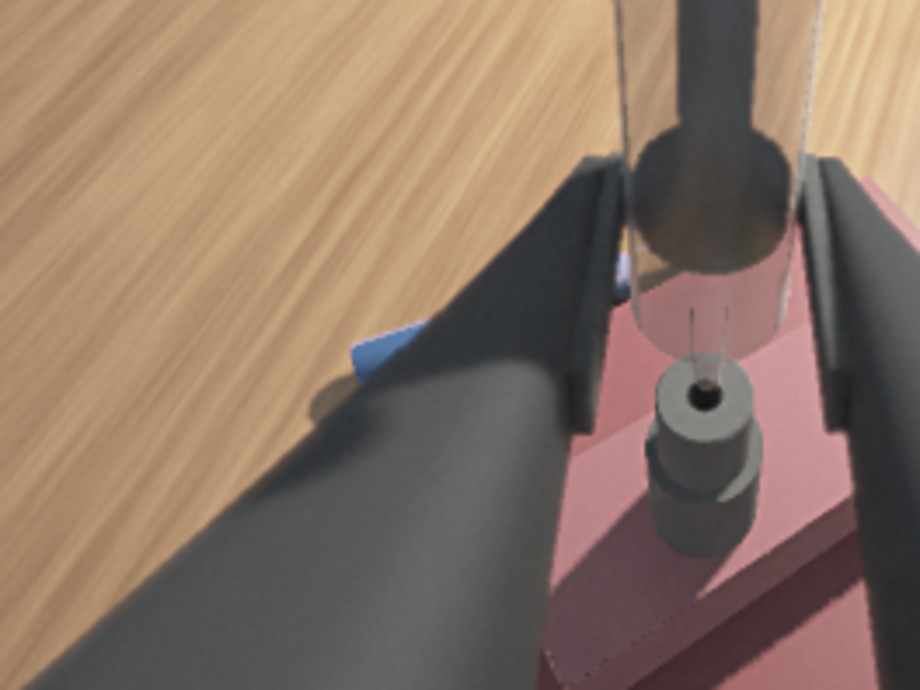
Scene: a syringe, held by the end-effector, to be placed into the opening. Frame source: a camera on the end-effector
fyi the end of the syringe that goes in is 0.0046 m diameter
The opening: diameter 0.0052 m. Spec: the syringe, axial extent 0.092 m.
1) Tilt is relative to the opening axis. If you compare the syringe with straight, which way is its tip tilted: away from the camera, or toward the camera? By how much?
Toward the camera, 3 degrees

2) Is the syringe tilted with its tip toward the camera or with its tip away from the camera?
It's tilted 3° with its tip toward the camera.

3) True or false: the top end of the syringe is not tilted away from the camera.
False

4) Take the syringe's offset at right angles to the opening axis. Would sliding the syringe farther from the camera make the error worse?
No

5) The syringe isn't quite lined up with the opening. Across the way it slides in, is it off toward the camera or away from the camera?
toward

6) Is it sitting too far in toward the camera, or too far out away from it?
Too far in toward the camera
